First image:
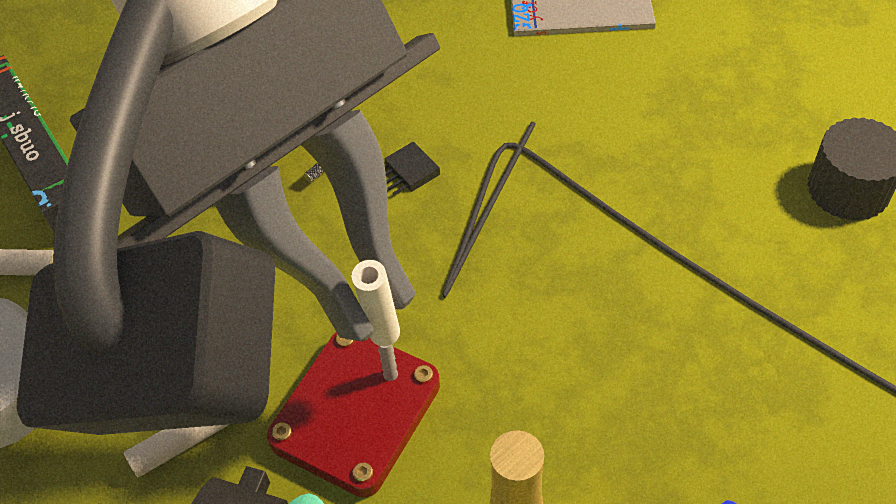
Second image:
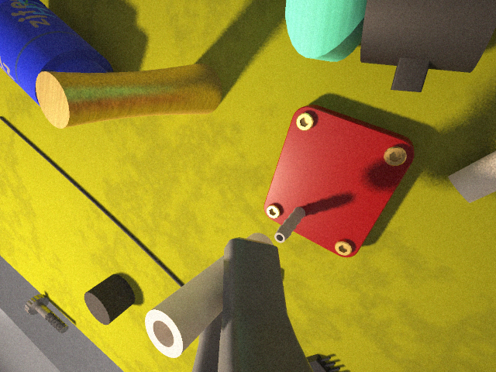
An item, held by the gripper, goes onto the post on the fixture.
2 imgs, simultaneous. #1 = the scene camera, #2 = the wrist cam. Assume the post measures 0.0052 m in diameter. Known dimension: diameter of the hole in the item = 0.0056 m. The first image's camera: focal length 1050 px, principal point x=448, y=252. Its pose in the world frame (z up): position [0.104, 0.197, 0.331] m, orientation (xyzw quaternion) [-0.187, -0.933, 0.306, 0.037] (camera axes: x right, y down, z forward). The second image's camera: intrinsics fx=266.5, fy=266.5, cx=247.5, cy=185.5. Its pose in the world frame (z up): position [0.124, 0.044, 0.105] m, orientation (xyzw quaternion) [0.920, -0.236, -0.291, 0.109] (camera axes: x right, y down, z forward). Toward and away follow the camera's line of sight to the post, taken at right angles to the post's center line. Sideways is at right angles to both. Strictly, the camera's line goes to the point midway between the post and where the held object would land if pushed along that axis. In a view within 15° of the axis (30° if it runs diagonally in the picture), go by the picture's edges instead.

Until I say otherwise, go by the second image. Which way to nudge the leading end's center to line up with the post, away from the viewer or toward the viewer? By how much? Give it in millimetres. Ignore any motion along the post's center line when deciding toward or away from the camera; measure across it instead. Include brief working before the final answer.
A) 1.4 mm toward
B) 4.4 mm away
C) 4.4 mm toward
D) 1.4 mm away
The second image: leading end at x=260, y=247, post at x=279, y=237
The first image: leading end at x=384, y=332, post at x=384, y=342
Let g be the gap along the axis, d the offset away from the second image's camera, and s the offset to the right in the second image
s ≈ -2.9 mm
In the second image it looks 6.2 mm out along the axis: 0.63 g + 0.78 d + 0.02 s = 6.2
In the first image it looks 0.6 mm across the axis (right is positive): 0.8 d - 0.59 s = 0.6
Solving: g = 11.7 mm, d = -1.4 mm
=> D
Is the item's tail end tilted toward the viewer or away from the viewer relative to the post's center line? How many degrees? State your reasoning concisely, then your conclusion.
Leading end at x=260, y=247
30 mm back along its center line: x=200, y=300
If it were straight, that would be at x=202, y=315
The difference has a component of 8.0 px toward the viewer
At about 2.46 px/mm, that's 8.0 / 2.46 = 3.3 mm
Its tail end leans asin(3.3 / 30) = 6° that way, so its leading end points away from the viewer
=> Toward, 6°
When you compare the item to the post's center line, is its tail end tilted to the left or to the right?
Left
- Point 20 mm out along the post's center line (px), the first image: x=379, y=310
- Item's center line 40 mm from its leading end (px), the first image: x=369, y=276
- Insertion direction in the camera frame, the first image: [0.04, 0.58, 0.81]
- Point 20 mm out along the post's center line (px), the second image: x=253, y=271
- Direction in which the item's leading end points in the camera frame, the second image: [0.49, -0.21, 0.84]
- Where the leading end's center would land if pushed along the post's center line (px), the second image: x=275, y=230
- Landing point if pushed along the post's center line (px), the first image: x=388, y=350
